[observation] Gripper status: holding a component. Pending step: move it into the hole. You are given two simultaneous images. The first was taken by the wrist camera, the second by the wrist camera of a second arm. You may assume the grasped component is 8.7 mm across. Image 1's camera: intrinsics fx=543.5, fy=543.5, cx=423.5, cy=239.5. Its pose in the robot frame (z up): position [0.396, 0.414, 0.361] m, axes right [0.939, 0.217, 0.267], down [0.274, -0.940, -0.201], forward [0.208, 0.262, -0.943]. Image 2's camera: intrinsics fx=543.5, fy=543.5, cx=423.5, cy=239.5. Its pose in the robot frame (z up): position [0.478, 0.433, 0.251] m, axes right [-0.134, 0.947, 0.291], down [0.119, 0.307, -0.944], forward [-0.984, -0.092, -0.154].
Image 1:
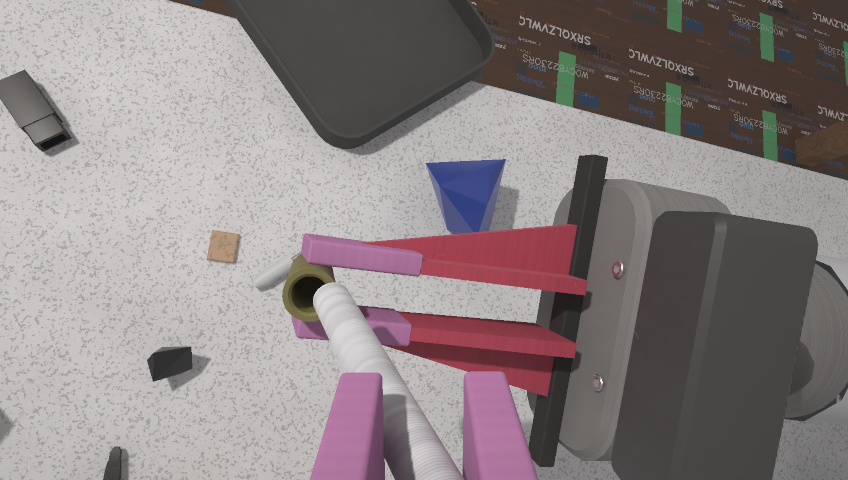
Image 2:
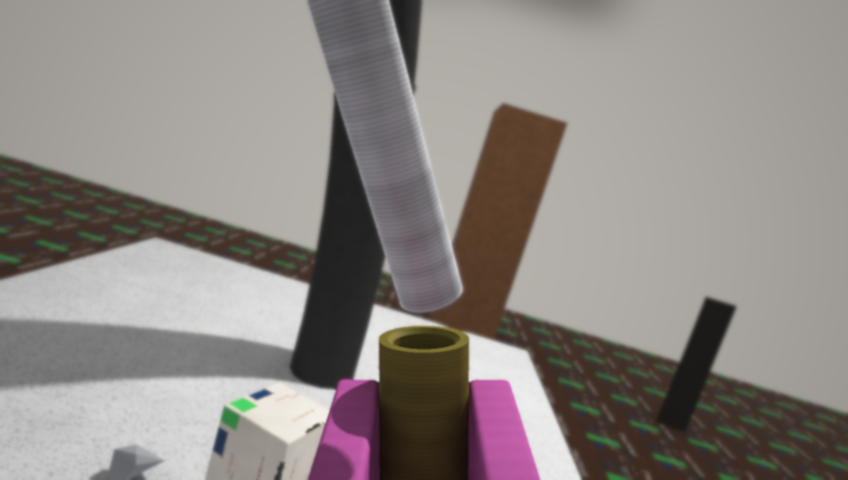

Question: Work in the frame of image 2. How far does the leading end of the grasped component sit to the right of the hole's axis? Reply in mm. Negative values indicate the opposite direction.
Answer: 1
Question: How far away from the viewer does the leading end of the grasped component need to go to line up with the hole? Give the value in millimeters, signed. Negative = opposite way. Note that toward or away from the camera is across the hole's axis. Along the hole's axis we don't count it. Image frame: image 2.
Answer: 5
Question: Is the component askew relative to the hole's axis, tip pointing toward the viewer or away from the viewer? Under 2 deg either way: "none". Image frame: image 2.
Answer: away
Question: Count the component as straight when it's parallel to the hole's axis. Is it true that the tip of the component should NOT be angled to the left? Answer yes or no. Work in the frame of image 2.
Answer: no
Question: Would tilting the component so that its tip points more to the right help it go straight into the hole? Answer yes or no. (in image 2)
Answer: no
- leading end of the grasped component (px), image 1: (331, 299)
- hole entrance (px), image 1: (310, 295)
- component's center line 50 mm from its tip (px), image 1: (409, 444)
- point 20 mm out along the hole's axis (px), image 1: (308, 312)
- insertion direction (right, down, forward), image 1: [-0.19, -0.08, 0.98]
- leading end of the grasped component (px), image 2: (431, 295)
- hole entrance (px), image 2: (423, 337)
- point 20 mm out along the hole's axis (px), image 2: (423, 200)
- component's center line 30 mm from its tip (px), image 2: (368, 71)
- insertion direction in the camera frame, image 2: [0.00, 0.99, 0.12]
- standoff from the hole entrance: 7 mm
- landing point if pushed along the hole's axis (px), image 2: (431, 348)
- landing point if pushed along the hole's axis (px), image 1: (330, 293)
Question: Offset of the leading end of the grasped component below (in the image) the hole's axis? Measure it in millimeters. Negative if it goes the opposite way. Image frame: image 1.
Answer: 0
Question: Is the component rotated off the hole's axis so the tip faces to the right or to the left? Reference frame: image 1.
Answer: left
